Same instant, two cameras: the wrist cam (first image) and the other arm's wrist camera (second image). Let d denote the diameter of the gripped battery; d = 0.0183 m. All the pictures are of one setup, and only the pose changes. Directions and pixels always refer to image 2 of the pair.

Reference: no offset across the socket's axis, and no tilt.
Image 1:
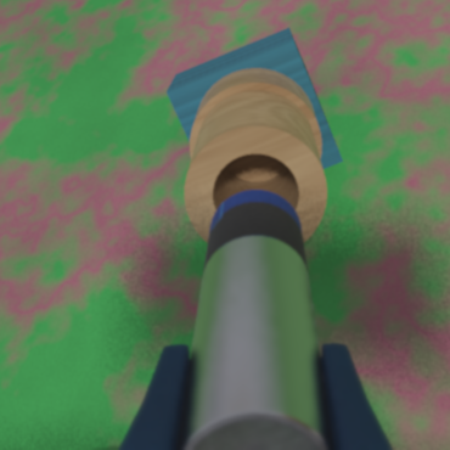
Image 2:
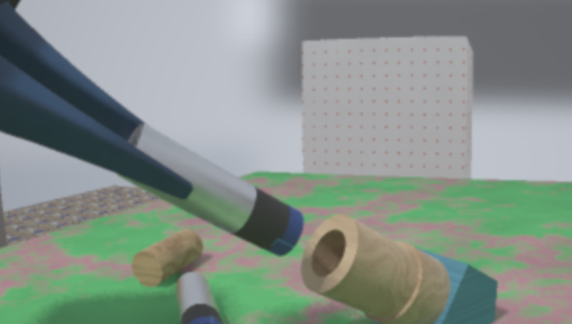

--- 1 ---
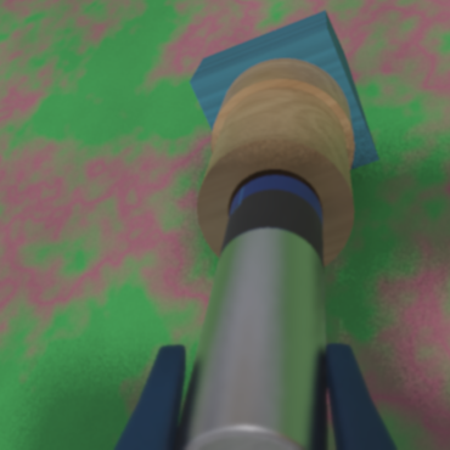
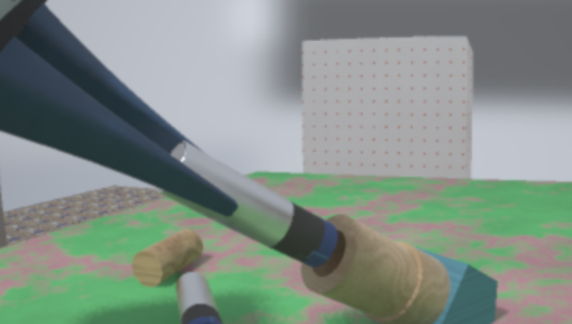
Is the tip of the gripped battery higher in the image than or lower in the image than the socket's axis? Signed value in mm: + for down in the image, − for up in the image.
-1.5

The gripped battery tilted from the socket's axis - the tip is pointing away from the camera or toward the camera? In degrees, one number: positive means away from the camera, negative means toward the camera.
0

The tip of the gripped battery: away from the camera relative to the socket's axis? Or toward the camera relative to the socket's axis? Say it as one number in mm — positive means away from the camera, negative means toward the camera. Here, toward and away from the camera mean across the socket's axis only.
-1.1

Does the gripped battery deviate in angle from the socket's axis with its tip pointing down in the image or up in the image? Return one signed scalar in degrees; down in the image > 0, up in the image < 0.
0
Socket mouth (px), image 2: (328, 252)
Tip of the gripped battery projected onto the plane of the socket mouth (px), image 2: (331, 250)

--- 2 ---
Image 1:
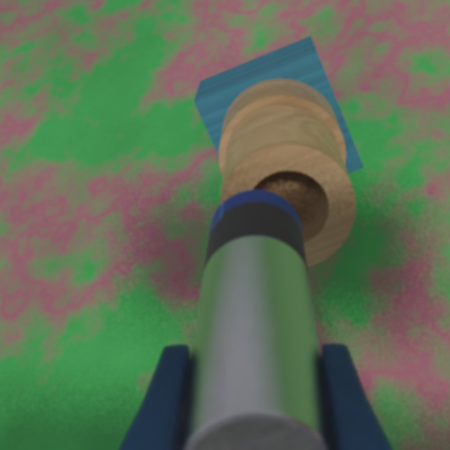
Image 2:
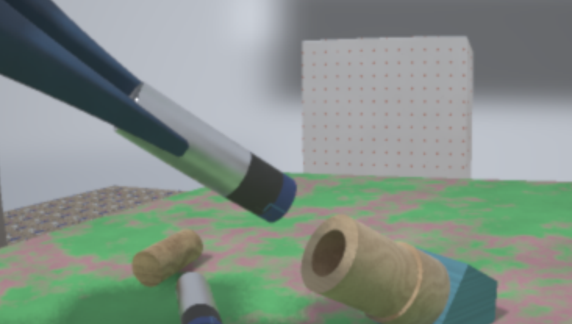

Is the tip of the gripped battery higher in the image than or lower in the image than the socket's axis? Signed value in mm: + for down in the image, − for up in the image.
-9.3

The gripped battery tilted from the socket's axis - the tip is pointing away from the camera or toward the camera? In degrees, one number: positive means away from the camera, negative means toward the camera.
1

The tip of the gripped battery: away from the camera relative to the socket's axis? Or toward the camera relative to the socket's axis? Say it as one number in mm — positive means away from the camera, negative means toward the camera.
4.7

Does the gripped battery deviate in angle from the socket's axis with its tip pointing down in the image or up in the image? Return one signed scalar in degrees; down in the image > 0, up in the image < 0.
2
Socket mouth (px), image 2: (328, 252)
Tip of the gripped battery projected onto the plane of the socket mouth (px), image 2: (332, 228)

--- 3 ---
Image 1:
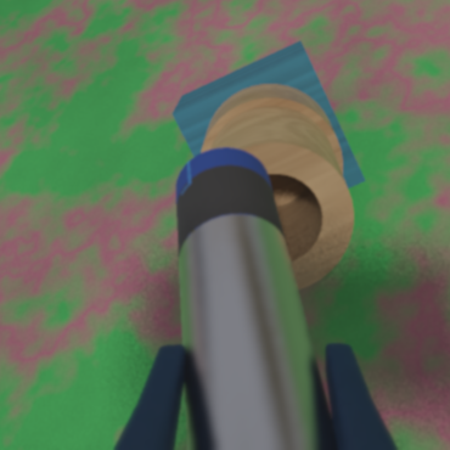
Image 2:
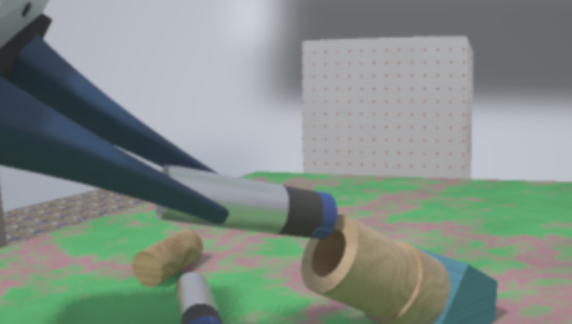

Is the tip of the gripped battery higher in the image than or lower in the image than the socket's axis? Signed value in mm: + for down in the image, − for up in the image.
-12.0

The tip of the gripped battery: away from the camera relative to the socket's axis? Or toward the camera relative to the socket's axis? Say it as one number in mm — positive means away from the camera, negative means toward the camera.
6.1

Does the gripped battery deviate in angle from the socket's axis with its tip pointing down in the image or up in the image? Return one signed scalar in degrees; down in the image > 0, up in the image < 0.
-17
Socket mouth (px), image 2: (328, 252)
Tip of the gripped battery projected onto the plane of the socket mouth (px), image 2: (334, 221)
